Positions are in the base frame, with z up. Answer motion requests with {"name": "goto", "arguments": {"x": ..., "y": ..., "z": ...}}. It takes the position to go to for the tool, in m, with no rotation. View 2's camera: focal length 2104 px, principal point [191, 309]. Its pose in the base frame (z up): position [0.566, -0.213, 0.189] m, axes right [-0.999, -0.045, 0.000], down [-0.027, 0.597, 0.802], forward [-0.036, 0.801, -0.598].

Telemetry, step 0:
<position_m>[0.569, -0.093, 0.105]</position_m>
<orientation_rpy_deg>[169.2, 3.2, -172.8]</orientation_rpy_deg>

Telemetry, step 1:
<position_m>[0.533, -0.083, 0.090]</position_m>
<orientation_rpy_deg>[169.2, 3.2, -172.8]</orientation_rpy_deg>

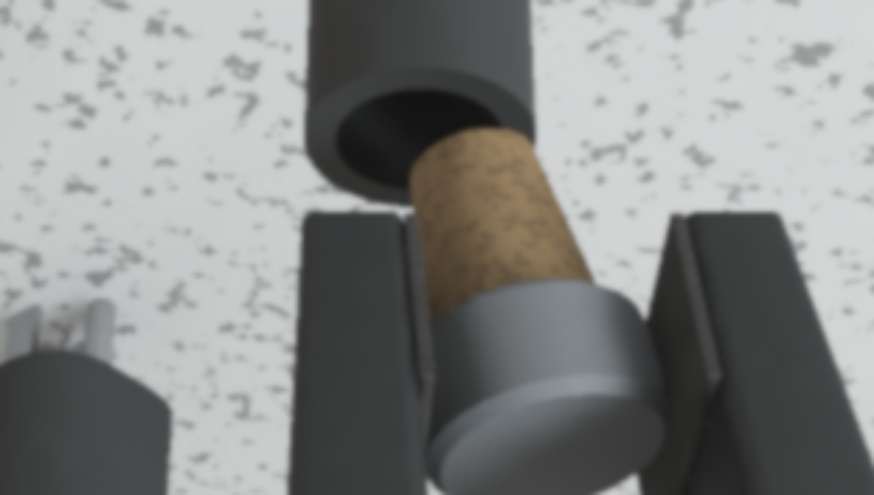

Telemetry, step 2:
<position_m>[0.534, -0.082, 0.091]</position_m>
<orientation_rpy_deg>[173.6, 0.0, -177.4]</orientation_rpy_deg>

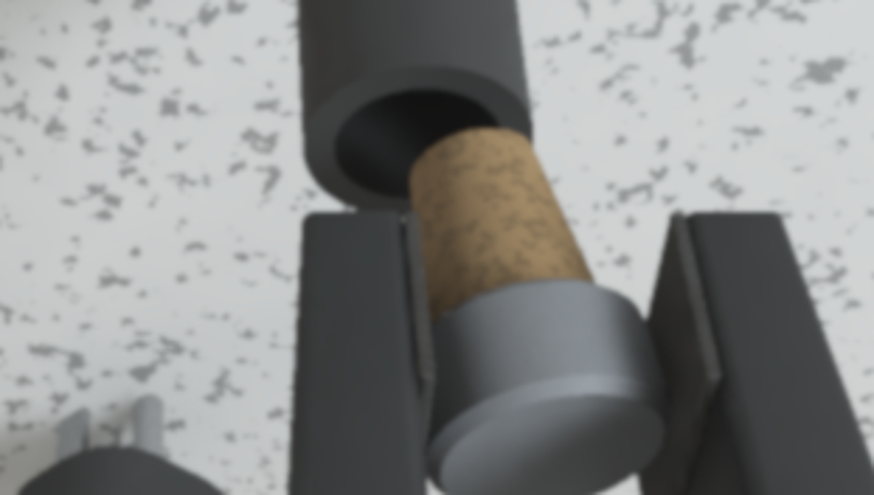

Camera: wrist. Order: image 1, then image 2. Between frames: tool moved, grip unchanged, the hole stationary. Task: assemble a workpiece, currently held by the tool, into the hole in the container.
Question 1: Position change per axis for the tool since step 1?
[0.001, 0.001, 0.001]
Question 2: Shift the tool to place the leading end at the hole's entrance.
{"name": "goto", "arguments": {"x": 0.538, "y": -0.079, "z": 0.086}}
